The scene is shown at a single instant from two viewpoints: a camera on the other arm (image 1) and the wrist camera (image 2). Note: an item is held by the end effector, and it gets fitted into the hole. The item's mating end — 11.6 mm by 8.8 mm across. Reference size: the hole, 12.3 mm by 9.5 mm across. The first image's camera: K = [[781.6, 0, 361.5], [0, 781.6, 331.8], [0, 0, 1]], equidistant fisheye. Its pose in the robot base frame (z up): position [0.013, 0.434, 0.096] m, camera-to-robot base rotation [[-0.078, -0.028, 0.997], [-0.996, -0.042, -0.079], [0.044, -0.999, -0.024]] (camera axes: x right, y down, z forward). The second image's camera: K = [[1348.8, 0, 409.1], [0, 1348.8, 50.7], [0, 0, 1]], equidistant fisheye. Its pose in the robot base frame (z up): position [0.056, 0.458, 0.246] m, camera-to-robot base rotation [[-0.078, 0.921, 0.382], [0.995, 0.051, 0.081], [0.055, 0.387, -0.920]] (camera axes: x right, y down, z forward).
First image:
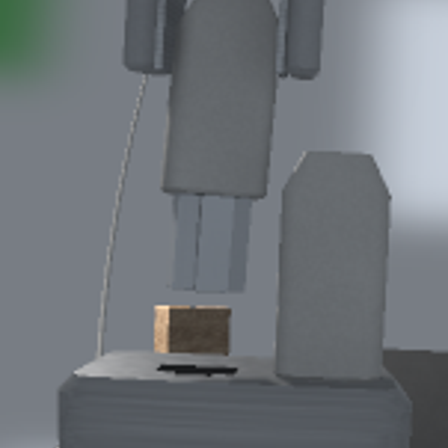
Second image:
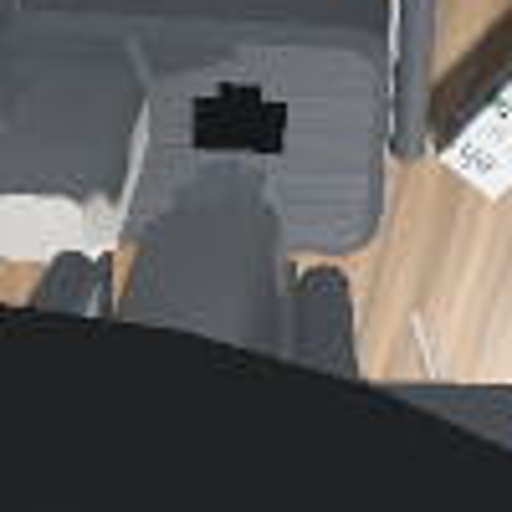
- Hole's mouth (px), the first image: (197, 369)
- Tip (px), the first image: (204, 289)
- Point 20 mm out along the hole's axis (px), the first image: (201, 239)
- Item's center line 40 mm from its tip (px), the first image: (227, 43)
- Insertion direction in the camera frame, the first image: [-0.05, 0.99, 0.10]
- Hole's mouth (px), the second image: (238, 125)
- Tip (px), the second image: (230, 201)
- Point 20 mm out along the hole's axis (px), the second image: (228, 188)
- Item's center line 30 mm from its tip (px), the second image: (203, 315)
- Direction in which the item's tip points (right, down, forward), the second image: [-0.03, -0.29, 0.96]
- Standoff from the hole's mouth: 12 mm
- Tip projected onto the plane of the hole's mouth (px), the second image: (236, 163)
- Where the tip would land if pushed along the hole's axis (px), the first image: (202, 364)
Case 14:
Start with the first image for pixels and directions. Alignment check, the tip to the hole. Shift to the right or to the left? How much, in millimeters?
Left, 1 mm
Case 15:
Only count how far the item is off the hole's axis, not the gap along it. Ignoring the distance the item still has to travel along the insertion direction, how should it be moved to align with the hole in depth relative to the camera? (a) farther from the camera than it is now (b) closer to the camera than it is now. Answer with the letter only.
b
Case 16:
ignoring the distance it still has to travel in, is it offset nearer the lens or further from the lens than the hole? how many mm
further from the lens, 5 mm
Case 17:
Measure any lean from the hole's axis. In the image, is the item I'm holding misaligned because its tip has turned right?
No
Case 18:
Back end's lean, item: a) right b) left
a
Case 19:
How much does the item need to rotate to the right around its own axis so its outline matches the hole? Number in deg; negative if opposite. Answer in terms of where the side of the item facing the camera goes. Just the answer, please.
-18
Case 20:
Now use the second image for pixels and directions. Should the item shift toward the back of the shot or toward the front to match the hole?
Toward the front
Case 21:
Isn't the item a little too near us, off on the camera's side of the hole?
No
